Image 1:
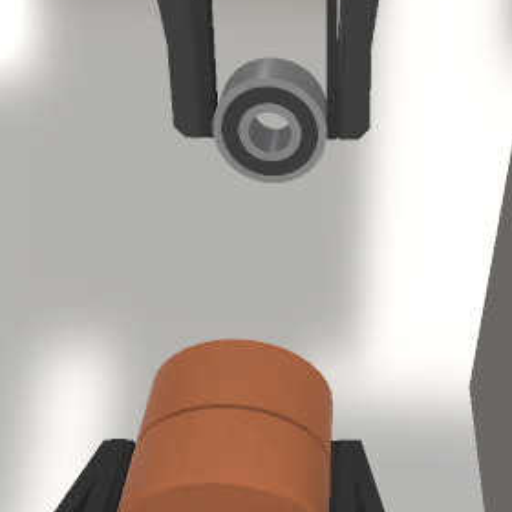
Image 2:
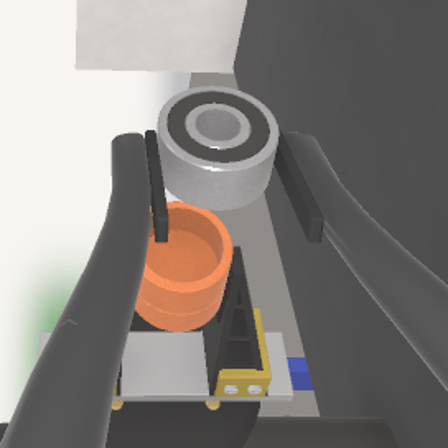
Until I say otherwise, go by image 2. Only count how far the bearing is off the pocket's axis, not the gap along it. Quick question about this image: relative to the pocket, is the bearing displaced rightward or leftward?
It's displaced rightward.
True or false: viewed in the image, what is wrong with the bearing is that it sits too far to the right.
True
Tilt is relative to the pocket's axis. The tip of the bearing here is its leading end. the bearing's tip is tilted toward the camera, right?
yes
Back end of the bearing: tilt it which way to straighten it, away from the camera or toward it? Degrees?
Toward the camera, 4.1°
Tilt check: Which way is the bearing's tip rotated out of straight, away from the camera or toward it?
The tip is rotated 4.1° toward the camera.
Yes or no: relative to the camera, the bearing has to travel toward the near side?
No
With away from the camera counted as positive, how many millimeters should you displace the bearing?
16 mm
